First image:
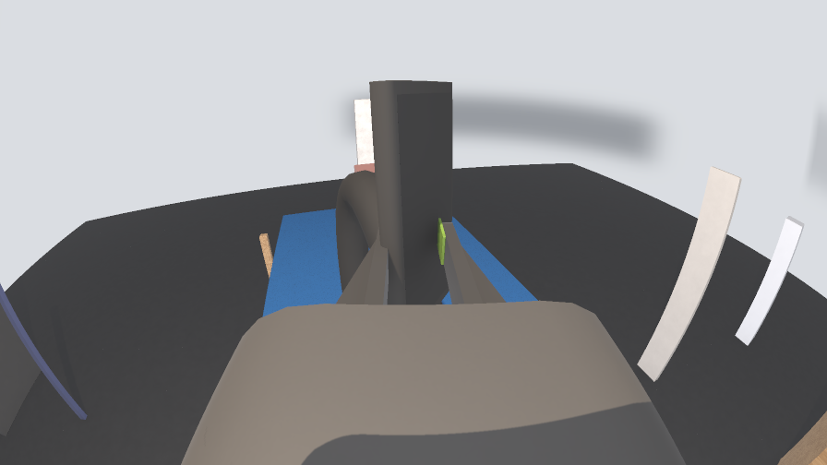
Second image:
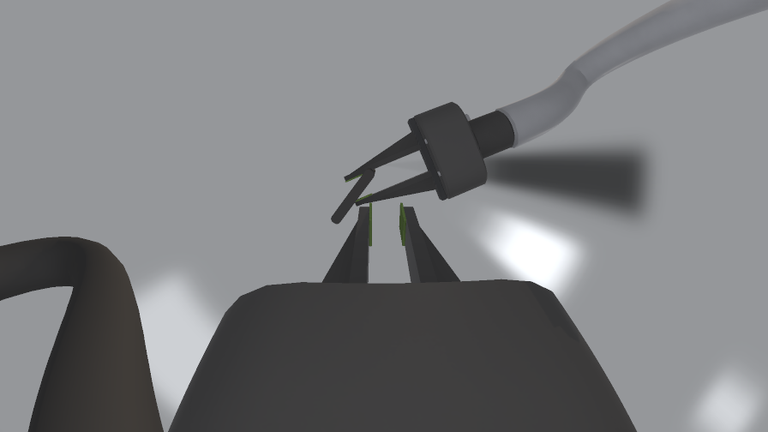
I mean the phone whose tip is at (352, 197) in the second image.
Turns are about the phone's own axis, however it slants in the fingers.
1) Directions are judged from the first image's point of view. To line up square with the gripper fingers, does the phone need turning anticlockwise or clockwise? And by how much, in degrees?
anticlockwise, 30°

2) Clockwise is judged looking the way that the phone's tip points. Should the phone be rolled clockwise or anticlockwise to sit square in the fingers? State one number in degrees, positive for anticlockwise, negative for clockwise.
+30

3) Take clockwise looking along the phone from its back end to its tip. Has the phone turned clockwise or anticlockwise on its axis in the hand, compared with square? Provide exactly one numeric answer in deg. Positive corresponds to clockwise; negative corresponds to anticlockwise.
+30
